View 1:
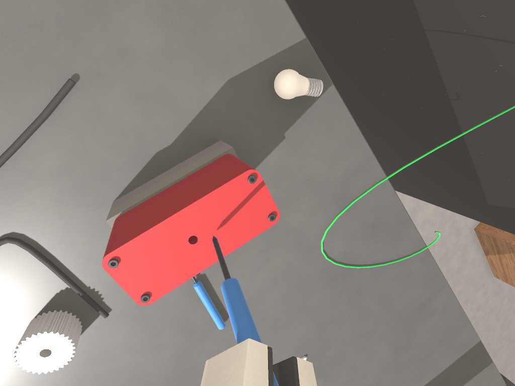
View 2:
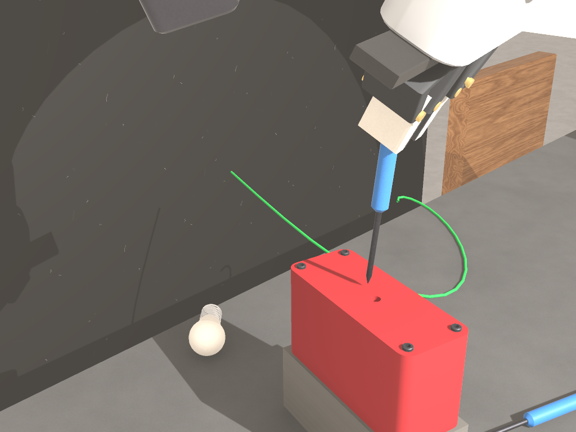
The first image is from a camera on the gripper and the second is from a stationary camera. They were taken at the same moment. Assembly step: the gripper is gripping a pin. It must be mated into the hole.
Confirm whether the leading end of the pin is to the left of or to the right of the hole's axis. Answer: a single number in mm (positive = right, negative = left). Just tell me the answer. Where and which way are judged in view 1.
10.8
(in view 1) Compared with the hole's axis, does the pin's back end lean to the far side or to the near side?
Far side
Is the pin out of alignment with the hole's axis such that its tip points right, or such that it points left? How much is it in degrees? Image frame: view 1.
Right, 3°
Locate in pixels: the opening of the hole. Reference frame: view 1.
(193, 240)
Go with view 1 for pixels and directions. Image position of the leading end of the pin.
(213, 236)
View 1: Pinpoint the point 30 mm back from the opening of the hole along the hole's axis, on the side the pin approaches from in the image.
(201, 269)
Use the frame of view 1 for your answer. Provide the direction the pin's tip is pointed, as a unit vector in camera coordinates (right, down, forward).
[-0.31, -0.38, 0.87]
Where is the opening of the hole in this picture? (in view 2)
(375, 298)
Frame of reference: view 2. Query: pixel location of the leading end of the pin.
(367, 283)
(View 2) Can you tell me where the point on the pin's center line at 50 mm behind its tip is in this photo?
(382, 188)
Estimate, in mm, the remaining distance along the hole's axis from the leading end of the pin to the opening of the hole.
2.4 mm
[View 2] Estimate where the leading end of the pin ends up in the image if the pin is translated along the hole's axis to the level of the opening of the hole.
(367, 287)
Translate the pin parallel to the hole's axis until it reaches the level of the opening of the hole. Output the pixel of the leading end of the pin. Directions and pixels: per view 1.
(212, 234)
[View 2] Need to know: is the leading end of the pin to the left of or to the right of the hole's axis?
Left
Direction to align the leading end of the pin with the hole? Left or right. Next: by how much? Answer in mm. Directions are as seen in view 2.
Right, 3.9 mm
